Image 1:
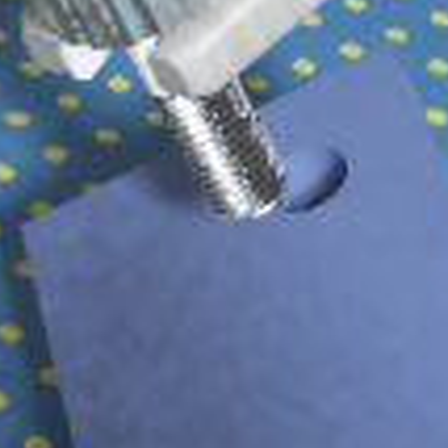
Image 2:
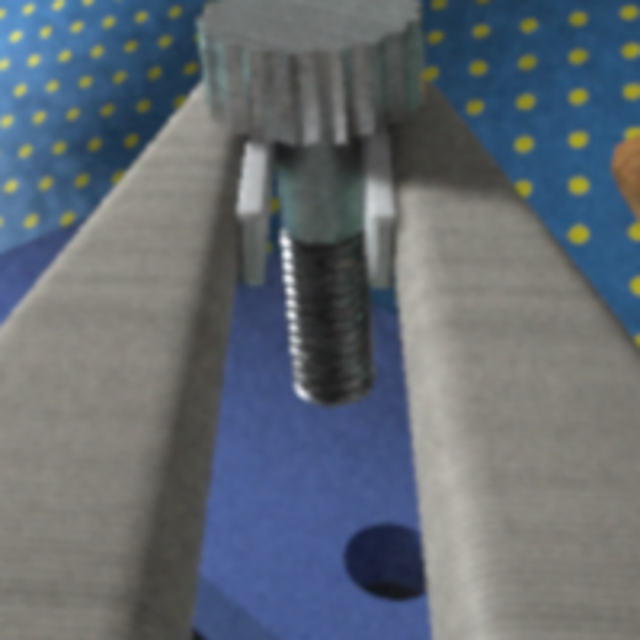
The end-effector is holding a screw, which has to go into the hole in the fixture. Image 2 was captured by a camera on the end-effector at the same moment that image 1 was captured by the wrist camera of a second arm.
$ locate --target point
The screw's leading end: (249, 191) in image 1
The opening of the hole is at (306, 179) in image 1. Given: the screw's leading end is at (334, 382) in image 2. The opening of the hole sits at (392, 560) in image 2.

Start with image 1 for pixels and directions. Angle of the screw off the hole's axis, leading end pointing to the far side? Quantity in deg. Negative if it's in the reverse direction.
2

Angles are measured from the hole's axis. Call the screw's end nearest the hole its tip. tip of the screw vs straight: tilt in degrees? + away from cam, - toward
+2°

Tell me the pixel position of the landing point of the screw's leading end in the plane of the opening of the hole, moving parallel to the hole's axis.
(296, 263)

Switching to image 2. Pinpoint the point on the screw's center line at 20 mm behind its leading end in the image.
(322, 197)

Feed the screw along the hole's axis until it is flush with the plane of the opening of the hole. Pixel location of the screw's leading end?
(332, 479)

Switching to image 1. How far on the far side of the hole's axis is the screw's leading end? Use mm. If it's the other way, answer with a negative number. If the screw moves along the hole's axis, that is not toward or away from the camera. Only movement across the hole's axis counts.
-9.8

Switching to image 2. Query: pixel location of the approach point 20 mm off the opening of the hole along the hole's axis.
(400, 367)

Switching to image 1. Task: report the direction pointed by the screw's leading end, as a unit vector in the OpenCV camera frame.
[0.47, 0.69, 0.55]

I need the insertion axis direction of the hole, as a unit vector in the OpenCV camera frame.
[0.54, 0.67, 0.51]

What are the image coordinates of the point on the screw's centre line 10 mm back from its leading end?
(214, 122)

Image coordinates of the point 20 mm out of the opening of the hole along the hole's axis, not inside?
(223, 48)

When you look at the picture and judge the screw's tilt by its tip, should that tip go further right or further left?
The tip should go further right.

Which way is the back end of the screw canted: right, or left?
It's canted right.

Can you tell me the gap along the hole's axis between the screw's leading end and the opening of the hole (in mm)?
11.1
